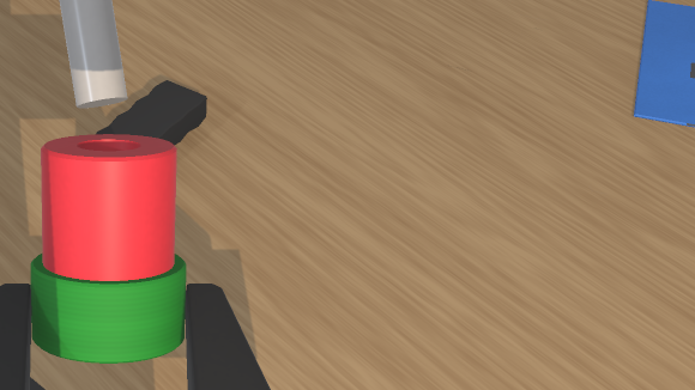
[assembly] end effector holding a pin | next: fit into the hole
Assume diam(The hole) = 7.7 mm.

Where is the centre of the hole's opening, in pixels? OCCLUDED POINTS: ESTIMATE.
(108, 145)

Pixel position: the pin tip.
(102, 102)

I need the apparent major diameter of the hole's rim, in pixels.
65 px

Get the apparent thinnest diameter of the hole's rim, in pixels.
12 px

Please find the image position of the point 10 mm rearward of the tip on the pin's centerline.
(88, 17)

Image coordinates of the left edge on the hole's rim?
(76, 145)

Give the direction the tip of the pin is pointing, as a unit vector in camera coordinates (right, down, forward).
[0.16, 0.98, 0.07]

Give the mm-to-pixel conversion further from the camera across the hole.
1.5

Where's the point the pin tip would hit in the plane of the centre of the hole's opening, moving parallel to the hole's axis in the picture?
(102, 141)

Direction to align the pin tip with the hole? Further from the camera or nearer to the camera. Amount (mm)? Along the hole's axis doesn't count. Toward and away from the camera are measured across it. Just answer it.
Nearer, 2 mm

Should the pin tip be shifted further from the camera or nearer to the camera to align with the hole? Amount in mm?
Nearer, 2 mm

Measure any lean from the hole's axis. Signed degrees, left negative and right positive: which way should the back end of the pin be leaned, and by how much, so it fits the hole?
+9°

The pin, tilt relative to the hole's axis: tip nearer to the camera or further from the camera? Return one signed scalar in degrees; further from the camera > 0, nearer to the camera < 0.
-15

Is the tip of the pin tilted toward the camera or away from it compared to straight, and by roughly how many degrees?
Toward the camera, 15°

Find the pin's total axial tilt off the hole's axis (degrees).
18 deg
